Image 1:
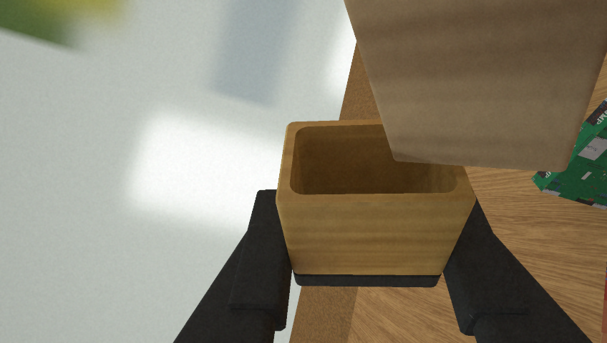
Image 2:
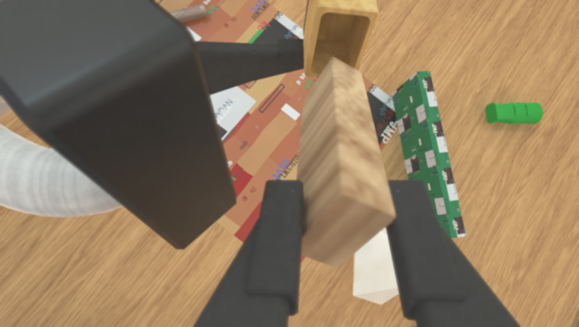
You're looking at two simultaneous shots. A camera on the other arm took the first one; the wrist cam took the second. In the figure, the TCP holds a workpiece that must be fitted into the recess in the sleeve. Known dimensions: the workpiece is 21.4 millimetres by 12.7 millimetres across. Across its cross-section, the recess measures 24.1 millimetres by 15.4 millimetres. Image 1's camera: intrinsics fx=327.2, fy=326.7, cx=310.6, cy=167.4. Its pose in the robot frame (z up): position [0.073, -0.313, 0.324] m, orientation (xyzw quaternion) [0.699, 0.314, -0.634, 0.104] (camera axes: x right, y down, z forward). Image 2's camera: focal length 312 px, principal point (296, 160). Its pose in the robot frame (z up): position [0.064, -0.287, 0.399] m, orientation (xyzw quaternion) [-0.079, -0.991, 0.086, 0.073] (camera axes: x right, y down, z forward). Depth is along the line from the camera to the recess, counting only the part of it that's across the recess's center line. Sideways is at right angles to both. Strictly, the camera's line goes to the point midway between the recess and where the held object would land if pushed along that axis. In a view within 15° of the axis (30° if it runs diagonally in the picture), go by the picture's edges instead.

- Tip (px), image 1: (474, 132)

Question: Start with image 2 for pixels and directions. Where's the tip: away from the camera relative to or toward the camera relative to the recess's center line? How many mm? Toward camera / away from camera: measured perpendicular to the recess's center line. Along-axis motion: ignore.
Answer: Away, 15 mm
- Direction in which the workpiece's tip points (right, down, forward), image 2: [0.06, -0.64, 0.77]
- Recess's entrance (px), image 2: (338, 47)
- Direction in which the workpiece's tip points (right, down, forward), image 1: [0.37, 0.58, 0.73]
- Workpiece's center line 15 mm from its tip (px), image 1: (473, 45)

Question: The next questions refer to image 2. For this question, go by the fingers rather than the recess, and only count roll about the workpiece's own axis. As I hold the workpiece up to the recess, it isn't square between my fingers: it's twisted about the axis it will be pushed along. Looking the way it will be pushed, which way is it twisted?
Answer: Clockwise

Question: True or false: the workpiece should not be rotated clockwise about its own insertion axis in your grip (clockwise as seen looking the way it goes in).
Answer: True
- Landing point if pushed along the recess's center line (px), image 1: (467, 151)

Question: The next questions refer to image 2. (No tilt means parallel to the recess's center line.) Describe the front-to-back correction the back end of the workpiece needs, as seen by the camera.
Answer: Leaning away from the camera

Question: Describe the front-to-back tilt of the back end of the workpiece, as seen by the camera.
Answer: Leaning toward the camera

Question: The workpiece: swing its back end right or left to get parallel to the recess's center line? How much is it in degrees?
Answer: Right, 0.5°

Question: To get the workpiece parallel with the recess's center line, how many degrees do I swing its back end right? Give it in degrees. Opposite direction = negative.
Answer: +0.5
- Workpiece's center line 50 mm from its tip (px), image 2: (336, 183)
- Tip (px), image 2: (331, 89)
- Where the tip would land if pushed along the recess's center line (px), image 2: (330, 81)
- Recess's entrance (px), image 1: (368, 155)
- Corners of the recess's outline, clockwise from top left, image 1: (296, 126), (436, 122), (461, 192), (288, 194)

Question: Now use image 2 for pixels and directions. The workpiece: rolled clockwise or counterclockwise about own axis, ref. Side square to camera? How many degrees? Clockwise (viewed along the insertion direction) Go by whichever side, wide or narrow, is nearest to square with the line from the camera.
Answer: Clockwise, 34.8°

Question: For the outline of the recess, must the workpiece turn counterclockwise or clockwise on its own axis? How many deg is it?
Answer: Counterclockwise, 20.7°

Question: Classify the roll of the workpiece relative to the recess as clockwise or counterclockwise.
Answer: Clockwise
